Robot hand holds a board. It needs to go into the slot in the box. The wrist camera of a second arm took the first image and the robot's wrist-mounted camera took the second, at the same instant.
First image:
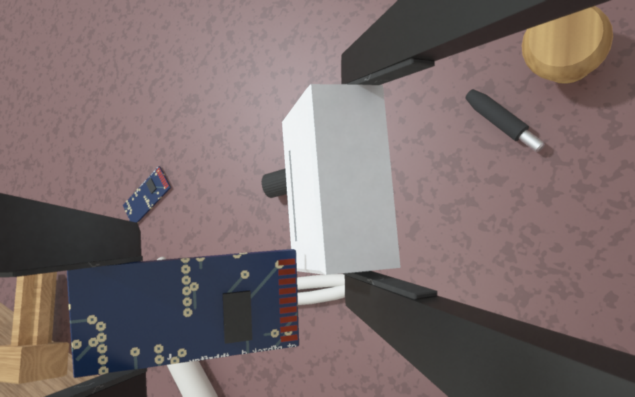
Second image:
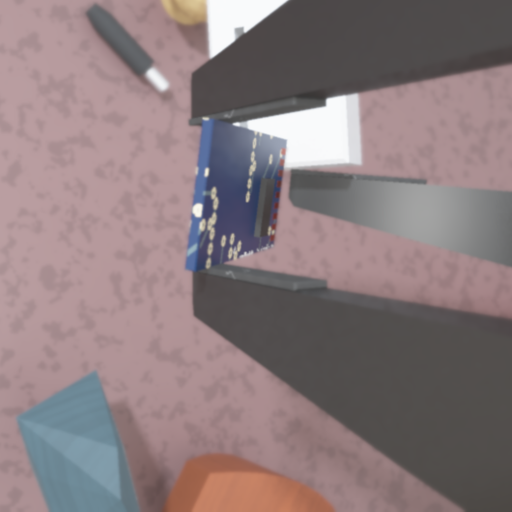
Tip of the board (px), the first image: (297, 297)
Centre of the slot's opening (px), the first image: (292, 195)
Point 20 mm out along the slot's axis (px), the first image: (202, 199)
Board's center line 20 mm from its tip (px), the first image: (199, 308)
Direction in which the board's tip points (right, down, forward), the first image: [0.96, -0.05, 0.29]
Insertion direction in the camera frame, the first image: [0.96, -0.05, 0.27]
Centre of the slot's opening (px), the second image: (241, 80)
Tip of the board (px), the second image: (276, 193)
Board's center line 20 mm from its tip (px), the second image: (247, 194)
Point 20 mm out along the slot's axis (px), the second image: (205, 64)
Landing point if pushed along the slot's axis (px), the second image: (279, 193)
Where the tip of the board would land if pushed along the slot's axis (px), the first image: (306, 296)

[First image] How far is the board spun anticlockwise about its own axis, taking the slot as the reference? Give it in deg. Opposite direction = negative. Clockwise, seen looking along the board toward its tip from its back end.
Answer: -11

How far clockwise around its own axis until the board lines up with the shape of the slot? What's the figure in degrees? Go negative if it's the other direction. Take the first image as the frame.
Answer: -11

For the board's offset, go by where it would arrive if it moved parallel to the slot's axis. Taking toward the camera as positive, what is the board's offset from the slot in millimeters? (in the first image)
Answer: 6.5 mm

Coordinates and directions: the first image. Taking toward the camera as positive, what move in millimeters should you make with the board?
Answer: -6.5 mm

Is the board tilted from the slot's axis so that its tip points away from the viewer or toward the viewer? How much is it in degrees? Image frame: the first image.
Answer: 1 degree away

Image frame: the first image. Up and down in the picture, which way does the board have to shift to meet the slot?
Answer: Up

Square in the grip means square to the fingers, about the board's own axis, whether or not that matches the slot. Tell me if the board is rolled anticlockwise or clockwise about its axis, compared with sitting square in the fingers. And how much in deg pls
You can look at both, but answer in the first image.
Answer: 8 degrees clockwise
